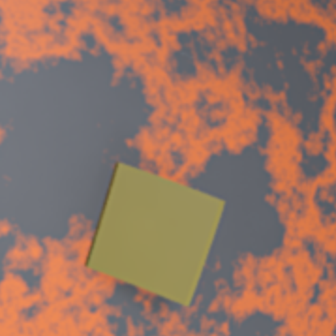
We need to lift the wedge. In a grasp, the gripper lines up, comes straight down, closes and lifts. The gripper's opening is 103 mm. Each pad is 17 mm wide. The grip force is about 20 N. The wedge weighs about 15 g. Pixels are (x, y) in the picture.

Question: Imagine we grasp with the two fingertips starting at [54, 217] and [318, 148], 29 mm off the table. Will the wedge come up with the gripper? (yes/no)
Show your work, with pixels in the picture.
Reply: Way in: clear.
Between the pads: nothing. They close 12 mm short of it.
Answer: no
